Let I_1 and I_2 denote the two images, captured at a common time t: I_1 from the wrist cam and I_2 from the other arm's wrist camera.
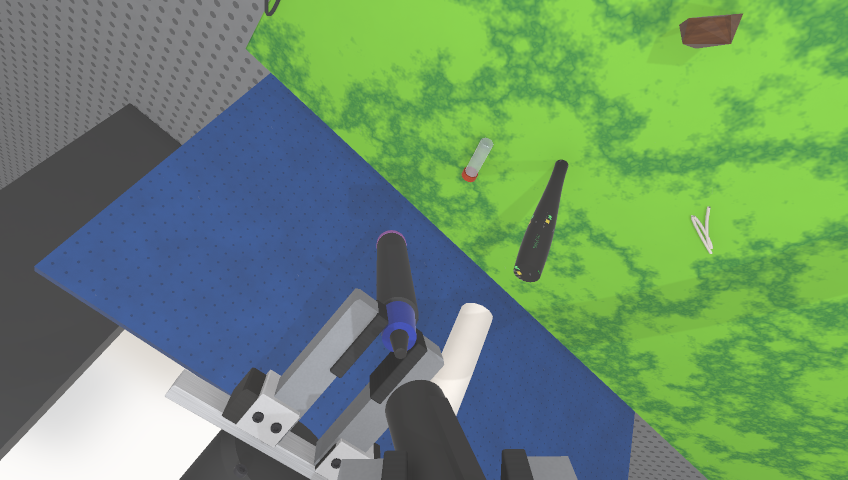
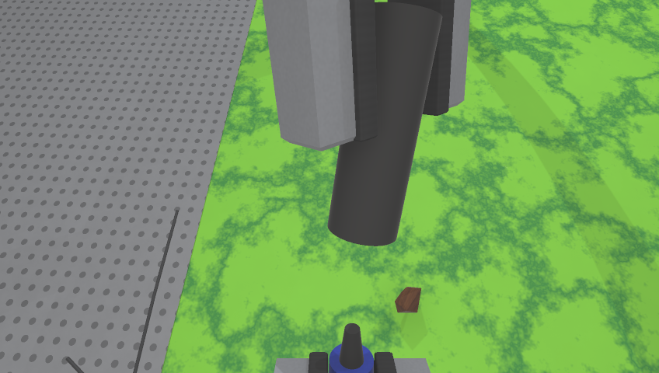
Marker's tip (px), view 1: (400, 353)
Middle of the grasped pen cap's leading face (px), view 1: (415, 405)
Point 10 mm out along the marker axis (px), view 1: (402, 369)
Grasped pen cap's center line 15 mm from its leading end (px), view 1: (428, 442)
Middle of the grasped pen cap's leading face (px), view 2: (361, 231)
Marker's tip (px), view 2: (352, 328)
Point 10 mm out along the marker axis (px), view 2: (353, 299)
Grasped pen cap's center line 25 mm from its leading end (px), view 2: (378, 134)
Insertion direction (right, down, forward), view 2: [0.00, 0.94, 0.35]
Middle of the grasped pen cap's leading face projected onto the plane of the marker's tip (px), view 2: (358, 322)
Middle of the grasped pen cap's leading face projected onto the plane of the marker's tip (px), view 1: (408, 351)

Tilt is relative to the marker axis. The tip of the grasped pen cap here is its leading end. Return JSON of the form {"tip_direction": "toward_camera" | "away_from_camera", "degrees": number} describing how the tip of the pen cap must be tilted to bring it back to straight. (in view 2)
{"tip_direction": "away_from_camera", "degrees": 6}

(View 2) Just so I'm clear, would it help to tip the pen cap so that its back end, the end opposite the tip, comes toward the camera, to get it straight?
Yes

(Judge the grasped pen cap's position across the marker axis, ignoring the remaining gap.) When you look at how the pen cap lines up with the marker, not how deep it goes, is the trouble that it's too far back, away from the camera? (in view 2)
Yes

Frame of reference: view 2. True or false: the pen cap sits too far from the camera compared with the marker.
True

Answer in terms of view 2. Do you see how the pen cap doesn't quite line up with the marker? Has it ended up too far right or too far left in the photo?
It's ended up too far right.

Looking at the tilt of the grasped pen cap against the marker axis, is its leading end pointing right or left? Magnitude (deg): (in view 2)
8° left
